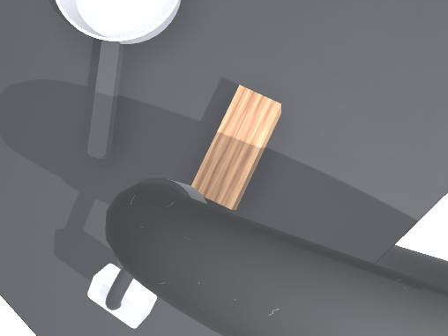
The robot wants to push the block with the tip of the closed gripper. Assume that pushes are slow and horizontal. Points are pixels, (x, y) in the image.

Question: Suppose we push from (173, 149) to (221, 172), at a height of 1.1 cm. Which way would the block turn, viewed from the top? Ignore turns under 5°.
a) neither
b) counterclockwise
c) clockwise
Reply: b

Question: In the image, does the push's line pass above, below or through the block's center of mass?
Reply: Below it

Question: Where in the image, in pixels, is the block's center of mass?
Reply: (237, 149)
